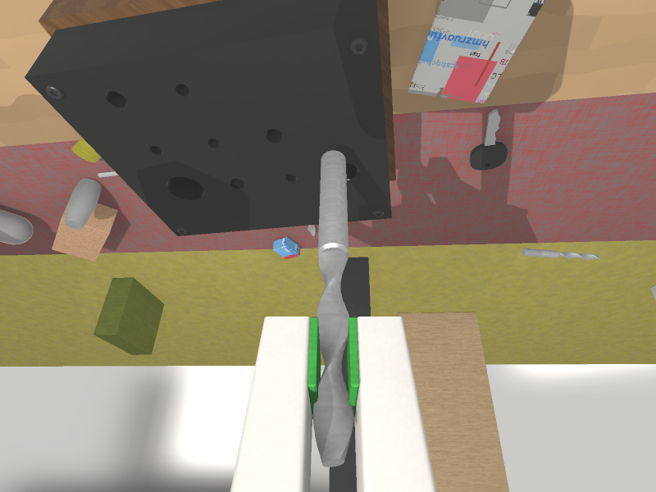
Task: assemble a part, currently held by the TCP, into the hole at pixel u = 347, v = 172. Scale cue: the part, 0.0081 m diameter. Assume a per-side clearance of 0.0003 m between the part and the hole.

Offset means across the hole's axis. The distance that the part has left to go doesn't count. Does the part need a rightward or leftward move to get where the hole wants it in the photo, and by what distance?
Rightward, 5 mm
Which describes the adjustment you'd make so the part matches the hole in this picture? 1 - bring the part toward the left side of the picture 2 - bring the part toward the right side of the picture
2
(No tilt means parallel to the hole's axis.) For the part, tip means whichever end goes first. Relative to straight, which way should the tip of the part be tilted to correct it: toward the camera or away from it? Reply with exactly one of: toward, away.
toward
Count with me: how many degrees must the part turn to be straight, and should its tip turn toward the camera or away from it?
8 degrees, toward the camera.
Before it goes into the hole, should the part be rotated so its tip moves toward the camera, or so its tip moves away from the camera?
It should be rotated so its tip moves toward the camera.
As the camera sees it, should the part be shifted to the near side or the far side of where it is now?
the far side
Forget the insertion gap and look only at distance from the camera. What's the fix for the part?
Move it away from the camera.
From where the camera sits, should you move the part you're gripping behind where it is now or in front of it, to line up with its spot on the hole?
Behind
